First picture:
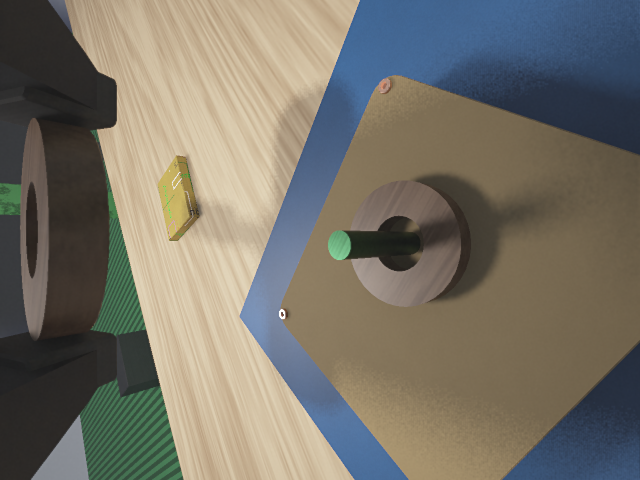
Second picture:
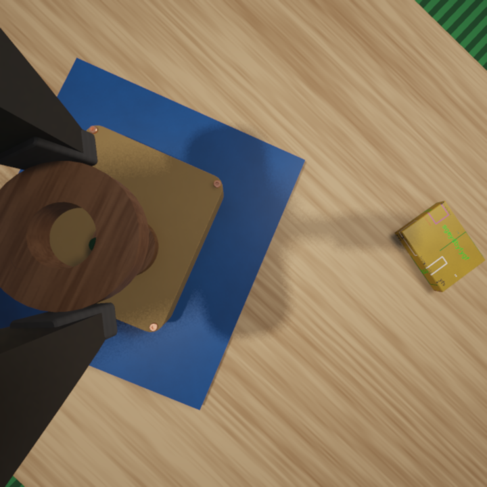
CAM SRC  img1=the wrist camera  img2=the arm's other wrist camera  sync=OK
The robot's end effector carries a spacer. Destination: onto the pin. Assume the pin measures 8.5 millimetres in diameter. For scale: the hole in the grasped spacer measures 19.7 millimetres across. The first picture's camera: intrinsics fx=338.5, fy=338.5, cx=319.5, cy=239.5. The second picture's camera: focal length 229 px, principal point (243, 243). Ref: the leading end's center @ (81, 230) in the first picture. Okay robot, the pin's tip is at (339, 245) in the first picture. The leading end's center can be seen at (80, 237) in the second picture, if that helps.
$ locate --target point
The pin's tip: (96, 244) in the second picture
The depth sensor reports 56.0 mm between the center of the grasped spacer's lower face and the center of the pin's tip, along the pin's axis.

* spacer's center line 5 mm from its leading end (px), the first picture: (52, 230)
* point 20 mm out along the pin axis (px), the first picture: (285, 246)
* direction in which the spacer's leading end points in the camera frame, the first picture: [0.70, -0.01, 0.72]
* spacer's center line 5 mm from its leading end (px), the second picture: (70, 236)
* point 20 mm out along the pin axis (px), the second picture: (71, 243)
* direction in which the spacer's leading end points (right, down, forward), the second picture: [-0.05, 0.04, 1.00]
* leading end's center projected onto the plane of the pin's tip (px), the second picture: (145, 244)
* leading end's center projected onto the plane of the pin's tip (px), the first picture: (279, 232)
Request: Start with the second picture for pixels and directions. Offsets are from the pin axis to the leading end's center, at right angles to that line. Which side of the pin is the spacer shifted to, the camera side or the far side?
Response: The camera side, 27 mm.
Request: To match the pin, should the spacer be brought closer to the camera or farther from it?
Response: Farther
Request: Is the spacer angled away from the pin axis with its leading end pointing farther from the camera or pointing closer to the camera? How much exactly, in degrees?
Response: farther, 0.1°
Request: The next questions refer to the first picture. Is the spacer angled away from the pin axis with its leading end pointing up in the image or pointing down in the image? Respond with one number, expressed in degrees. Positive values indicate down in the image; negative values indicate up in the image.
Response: 0.0
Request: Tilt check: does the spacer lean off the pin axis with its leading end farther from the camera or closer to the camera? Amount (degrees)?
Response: closer, 0.1°
